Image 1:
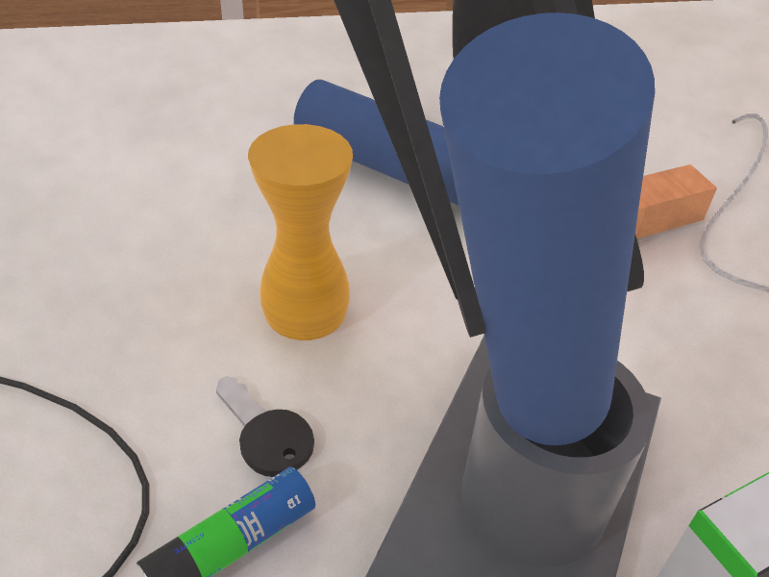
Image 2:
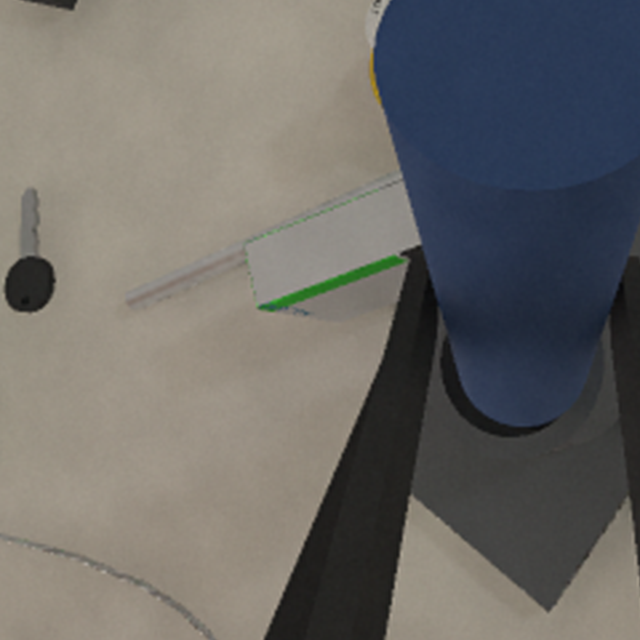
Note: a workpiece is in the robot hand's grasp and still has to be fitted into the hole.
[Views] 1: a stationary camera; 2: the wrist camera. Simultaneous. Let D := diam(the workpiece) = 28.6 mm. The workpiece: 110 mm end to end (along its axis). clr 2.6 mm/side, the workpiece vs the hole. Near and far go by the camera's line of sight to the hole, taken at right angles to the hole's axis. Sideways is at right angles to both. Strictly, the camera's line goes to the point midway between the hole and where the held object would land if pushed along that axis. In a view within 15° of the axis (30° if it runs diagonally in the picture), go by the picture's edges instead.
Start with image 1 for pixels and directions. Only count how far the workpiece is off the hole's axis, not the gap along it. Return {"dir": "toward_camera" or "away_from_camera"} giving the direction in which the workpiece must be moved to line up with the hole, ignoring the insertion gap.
{"dir": "away_from_camera"}
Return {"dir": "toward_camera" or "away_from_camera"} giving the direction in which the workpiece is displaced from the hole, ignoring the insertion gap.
{"dir": "toward_camera"}
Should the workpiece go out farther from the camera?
Yes
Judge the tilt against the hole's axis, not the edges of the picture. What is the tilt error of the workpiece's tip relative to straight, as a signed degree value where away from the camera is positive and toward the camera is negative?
+19.8°
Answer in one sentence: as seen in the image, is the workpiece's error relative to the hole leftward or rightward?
Its error is leftward.
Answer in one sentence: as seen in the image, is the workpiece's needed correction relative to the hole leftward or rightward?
Its needed correction is rightward.
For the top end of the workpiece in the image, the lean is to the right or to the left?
left
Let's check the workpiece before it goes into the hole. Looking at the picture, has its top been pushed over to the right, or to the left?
Left
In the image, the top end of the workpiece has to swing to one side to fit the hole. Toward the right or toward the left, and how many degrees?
Toward the right, 6.5°
